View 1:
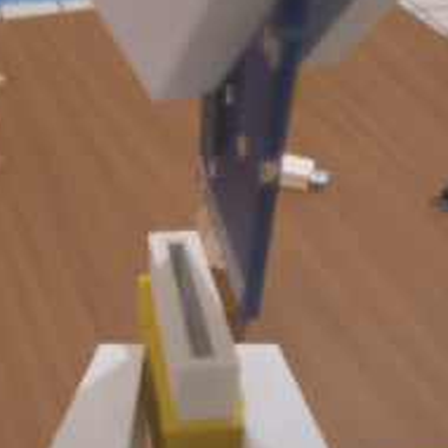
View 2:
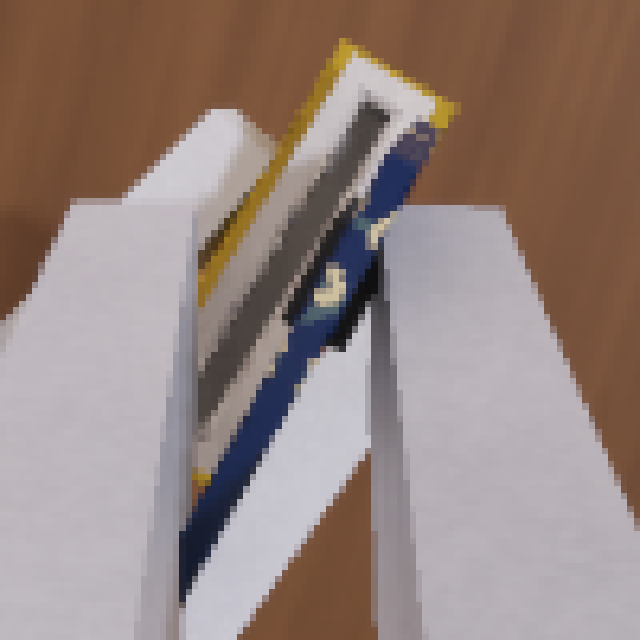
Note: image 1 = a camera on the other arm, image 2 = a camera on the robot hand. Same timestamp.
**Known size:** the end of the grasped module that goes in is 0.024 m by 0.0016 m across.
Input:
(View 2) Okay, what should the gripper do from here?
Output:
Tilt the grasped module's rear end 6 deg right and 9 deg up in the image, pivoting on its tip. Twist it 2 deg clockwise, as seen from its rear end. Move the grasped module 3.4 mm left and 2.0 mm up in the image. Then push it straight in.
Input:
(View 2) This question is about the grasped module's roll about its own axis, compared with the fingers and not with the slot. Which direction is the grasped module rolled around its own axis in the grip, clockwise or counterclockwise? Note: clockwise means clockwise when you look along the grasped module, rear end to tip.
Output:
clockwise
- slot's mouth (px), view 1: [188, 290]
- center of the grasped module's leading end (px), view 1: [224, 244]
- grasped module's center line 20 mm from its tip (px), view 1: [241, 59]
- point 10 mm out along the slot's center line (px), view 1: [190, 208]
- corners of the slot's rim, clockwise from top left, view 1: [166, 240], [183, 239], [215, 353], [195, 355]
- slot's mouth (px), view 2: [283, 265]
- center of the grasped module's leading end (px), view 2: [337, 293]
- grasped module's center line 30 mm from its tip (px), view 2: [288, 375]
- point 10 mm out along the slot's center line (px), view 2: [283, 259]
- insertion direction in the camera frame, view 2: [0.02, -0.03, 1.00]
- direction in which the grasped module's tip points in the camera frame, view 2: [0.12, -0.18, 0.98]
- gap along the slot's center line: 5.5 mm
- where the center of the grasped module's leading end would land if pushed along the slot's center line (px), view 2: [334, 295]
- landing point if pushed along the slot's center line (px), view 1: [222, 287]
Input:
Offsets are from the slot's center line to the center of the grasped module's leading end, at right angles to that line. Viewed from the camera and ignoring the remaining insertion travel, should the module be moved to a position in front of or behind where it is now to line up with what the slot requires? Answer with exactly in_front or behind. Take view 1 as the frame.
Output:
in_front
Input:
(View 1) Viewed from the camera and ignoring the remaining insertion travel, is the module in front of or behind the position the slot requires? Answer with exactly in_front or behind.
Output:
behind
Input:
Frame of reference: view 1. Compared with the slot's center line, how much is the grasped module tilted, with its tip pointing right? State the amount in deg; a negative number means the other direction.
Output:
-1
